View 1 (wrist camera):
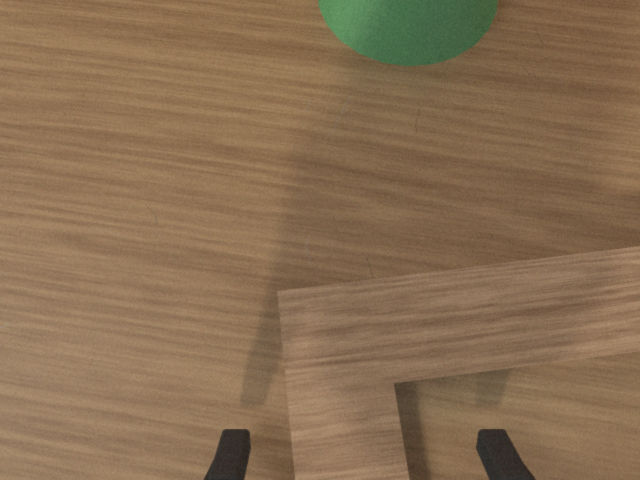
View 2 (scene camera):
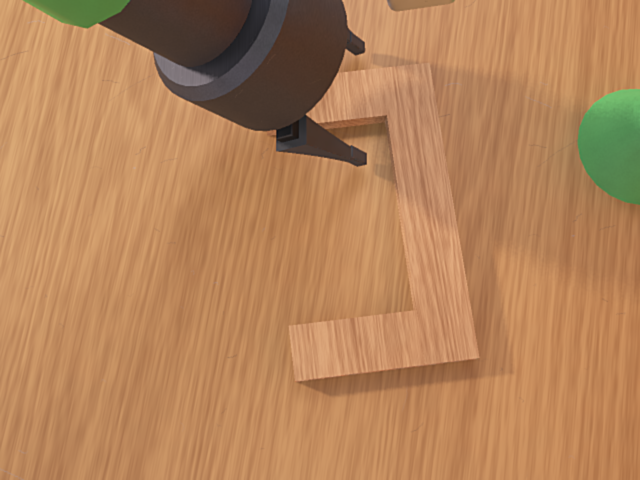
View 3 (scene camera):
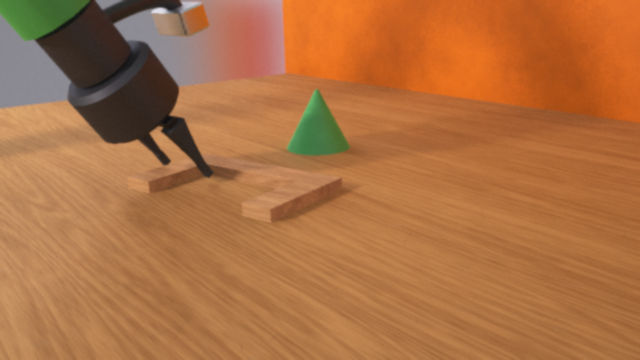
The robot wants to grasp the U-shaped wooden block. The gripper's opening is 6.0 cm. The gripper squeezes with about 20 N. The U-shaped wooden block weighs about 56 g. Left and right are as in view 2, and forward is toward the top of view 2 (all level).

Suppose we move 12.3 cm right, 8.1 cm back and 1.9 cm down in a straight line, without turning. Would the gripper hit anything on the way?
Yes.
